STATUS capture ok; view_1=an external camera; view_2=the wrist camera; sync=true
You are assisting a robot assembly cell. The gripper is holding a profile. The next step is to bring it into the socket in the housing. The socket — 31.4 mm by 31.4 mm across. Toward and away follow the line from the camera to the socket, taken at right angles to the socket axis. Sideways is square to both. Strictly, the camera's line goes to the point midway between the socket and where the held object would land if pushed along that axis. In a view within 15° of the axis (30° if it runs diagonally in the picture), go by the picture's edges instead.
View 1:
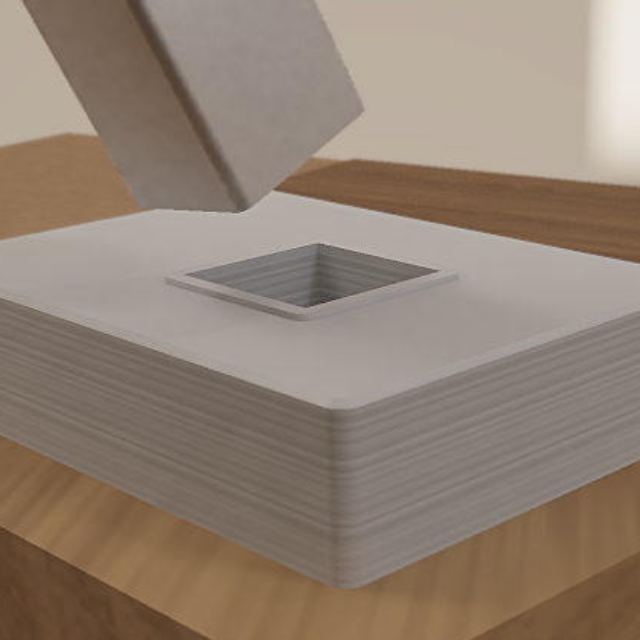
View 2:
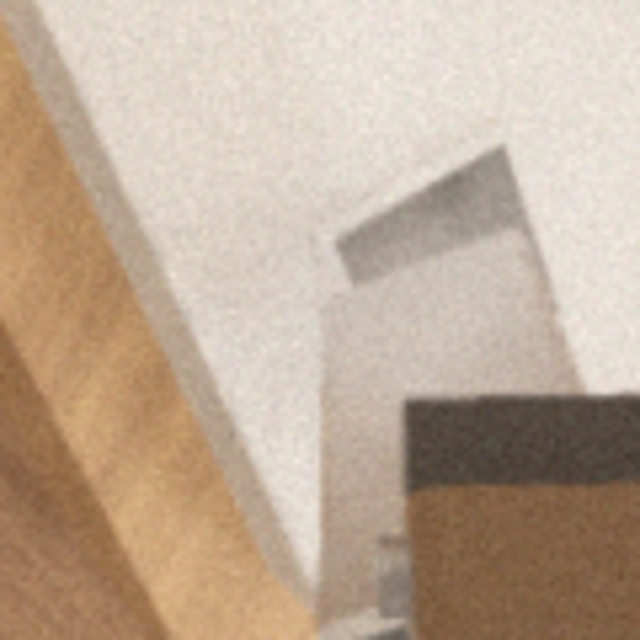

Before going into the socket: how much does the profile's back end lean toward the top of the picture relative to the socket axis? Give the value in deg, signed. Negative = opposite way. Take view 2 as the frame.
-15

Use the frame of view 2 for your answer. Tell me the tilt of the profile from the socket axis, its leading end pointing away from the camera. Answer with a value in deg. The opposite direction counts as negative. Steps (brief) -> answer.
Leading end at (455, 357)
10 mm back along its center line: (460, 383)
If it were straight, that would be at (492, 377)
The difference has a component of 20.6 px nearer to the camera
At about 5.98 px/mm, that's 20.6 / 5.98 = 3.4 mm
Its back end leans asin(3.4 / 10) = 20° that way, so its leading end points further from the camera
Answer: 20

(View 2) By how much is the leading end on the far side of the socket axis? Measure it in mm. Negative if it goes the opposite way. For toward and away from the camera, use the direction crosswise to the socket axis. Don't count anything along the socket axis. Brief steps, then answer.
View 2: leading end at (455, 357), socket at (452, 278)
View 1: leading end at (249, 158), socket at (312, 272)
Let g be the gap along the axis, d the offset away from view 2's camera, and s the offset downward in view 2
s ≈ 10.2 mm
In view 2 it looks 5.2 mm out along the axis: 0.55 g + 0.83 d - 0.03 s = 5.2
In view 1 it looks 18.6 mm out along the axis: 0.97 g - 0.05 d - 0.24 s = 18.6
Solving: g = 21.3 mm, d = -7.5 mm
Answer: -7.5

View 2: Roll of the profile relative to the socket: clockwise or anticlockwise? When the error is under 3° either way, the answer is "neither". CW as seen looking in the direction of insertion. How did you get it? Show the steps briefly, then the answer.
Across its leading end, its midline runs from (356, 393) to (556, 320)
Matched to the socket, that would run from (356, 393) to (556, 319)
So it's rolled about 0°
Answer: neither
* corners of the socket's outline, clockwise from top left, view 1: (183, 274), (317, 242), (441, 270), (305, 308)
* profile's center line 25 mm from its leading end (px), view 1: (178, 17)
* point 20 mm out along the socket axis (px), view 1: (308, 156)
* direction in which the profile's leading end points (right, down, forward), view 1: [0.40, 0.76, 0.52]
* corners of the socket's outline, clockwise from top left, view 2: (333, 239), (504, 141), (561, 313), (402, 410)
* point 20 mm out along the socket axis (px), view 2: (521, 310)
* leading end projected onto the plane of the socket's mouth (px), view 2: (385, 318)
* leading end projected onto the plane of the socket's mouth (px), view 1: (255, 287)

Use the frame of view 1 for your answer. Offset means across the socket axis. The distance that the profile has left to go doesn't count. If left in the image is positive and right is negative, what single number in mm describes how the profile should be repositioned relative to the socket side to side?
-9.6 mm

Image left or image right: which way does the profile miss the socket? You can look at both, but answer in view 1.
Image left
